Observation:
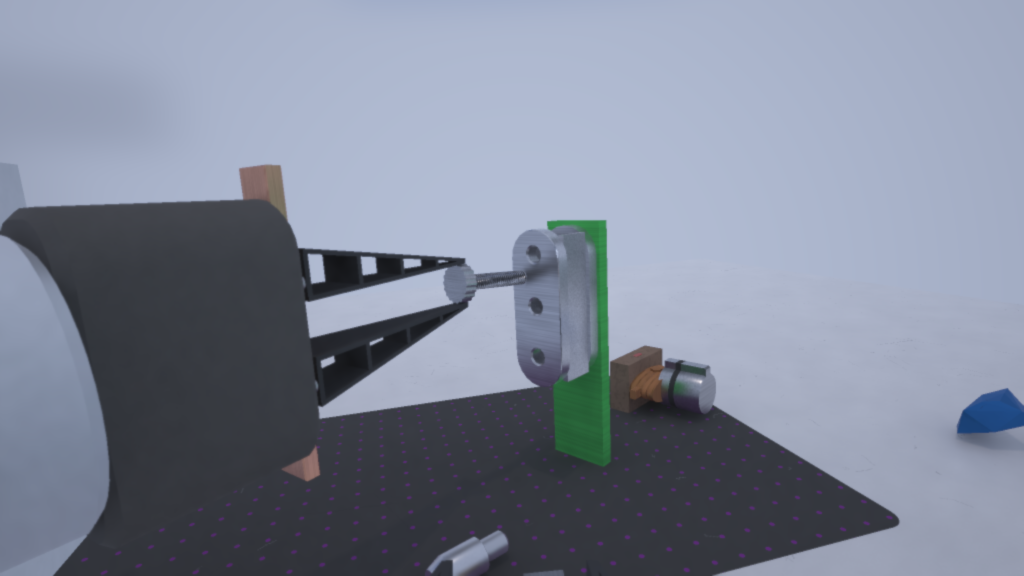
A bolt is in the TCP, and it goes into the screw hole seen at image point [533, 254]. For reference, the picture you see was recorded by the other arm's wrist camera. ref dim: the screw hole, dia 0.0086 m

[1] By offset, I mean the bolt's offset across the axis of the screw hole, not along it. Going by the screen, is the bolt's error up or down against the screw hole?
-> The error is down on the screen.

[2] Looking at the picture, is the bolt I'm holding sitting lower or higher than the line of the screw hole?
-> lower

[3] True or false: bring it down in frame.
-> False

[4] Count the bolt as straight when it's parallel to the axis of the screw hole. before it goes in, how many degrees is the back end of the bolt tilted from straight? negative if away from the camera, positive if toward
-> -4.1°

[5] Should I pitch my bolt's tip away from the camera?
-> Yes.

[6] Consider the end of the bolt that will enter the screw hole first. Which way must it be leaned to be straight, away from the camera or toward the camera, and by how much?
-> Away from the camera, 4.1°

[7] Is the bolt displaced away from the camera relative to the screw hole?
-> Yes

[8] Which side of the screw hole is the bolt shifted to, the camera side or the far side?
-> The far side, 10.2 mm.

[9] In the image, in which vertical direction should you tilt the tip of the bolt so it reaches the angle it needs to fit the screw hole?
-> Up

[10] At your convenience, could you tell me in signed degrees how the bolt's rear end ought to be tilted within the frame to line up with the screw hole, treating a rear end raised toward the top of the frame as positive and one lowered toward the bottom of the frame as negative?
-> -5.0°
